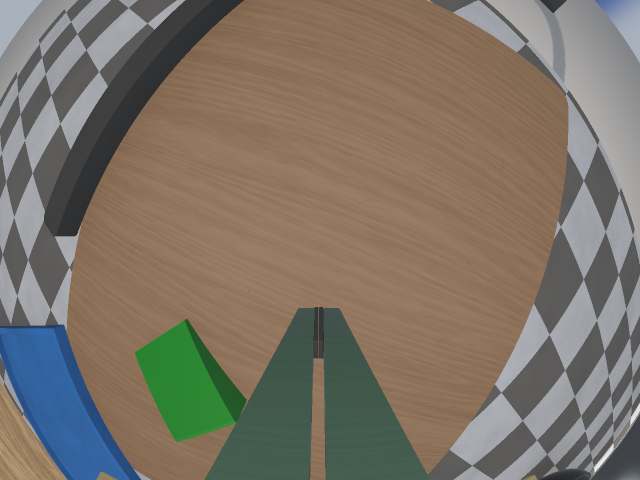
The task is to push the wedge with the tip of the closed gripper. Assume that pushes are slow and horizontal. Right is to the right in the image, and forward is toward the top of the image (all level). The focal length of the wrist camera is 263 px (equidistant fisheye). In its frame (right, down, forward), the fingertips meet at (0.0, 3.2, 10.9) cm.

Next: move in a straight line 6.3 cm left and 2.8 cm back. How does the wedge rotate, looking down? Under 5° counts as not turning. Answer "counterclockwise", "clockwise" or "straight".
counterclockwise

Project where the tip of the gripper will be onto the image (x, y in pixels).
(190, 360)

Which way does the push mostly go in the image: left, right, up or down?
left

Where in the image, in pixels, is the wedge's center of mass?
(189, 392)
